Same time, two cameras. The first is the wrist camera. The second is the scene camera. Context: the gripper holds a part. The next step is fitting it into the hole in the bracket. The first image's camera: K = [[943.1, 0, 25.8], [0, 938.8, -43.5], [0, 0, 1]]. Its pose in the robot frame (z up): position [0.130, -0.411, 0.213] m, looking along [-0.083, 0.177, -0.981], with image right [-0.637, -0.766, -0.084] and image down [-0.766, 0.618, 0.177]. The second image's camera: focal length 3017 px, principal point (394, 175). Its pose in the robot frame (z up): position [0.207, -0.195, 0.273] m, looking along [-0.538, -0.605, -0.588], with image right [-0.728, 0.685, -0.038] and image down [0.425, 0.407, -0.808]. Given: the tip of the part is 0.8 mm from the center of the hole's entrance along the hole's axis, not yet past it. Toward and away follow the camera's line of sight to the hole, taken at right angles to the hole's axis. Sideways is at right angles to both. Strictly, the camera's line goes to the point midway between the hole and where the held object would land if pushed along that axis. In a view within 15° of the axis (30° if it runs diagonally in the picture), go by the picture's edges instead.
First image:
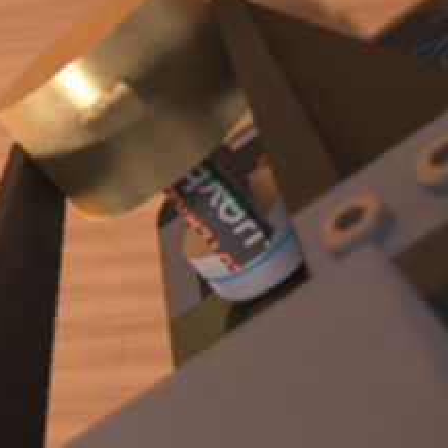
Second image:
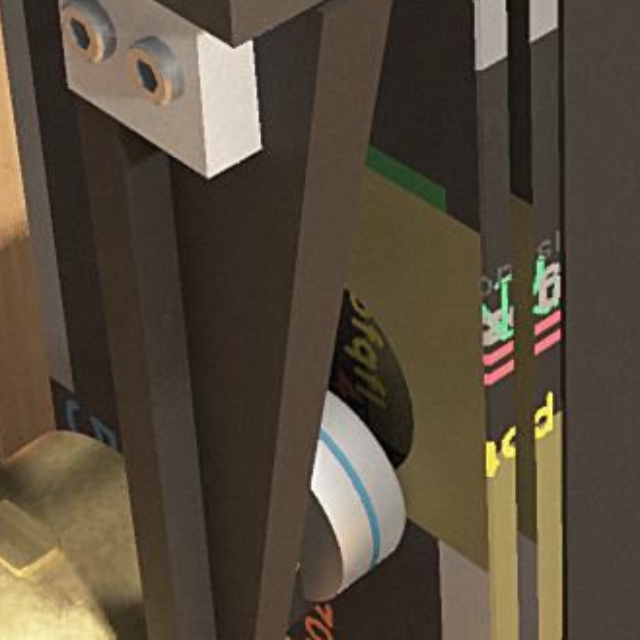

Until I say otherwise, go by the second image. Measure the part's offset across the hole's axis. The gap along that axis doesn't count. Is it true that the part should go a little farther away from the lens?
No
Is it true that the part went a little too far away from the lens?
Yes
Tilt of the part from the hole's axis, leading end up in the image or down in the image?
Up
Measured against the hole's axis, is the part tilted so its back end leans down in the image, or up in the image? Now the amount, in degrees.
3 degrees down
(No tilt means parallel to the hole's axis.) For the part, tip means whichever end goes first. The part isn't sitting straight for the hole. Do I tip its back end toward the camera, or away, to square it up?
Toward
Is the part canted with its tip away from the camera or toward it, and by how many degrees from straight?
Tip toward the camera, 2°
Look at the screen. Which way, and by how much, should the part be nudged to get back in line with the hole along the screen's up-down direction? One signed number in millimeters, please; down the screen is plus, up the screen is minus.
-8.9 mm
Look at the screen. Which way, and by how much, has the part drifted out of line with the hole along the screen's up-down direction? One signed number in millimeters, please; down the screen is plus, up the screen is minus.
+8.9 mm
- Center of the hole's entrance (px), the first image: (290, 292)
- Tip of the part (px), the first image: (269, 253)
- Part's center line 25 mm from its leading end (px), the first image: (176, 144)
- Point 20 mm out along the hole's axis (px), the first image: (212, 199)
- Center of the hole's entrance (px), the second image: (329, 365)
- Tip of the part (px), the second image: (334, 462)
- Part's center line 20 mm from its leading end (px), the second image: (195, 564)
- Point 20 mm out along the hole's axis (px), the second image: (183, 456)
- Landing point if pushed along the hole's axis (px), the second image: (340, 458)
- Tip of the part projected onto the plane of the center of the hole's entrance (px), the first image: (272, 256)
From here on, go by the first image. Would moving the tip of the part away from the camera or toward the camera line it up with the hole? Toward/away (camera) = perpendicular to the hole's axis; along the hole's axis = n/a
Toward
